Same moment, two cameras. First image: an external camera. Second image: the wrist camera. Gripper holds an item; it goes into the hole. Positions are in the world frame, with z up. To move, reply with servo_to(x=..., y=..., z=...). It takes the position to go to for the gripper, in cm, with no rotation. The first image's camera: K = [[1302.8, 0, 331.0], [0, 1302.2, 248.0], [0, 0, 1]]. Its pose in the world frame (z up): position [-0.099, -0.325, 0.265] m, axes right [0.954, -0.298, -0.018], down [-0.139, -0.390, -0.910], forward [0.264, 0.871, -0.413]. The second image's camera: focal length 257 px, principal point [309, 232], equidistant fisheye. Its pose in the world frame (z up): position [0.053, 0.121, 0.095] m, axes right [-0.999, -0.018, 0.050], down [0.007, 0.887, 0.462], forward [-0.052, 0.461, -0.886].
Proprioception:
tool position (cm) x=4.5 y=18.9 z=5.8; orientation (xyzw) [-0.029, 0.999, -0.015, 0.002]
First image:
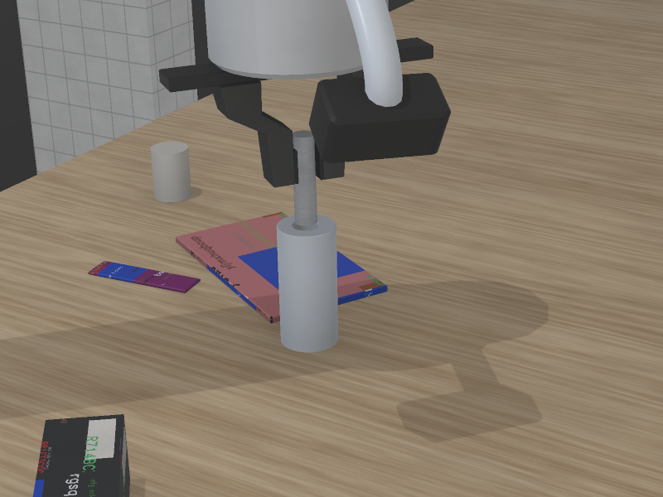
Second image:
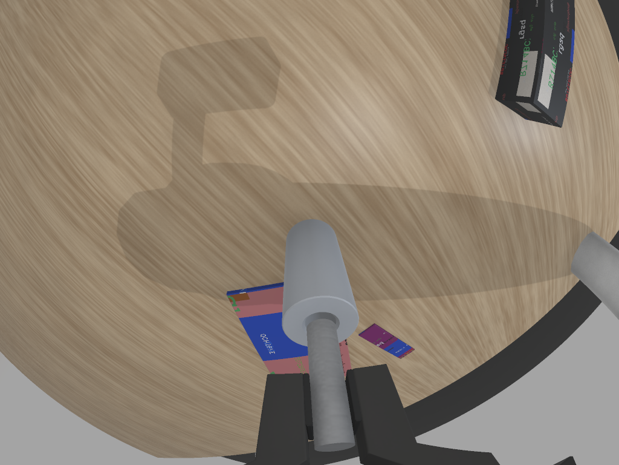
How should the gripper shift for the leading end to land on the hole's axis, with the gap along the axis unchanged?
servo_to(x=4.5, y=18.9, z=5.8)

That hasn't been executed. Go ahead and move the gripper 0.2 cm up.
servo_to(x=4.5, y=18.9, z=6.0)

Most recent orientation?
[-0.029, 0.999, -0.015, 0.002]
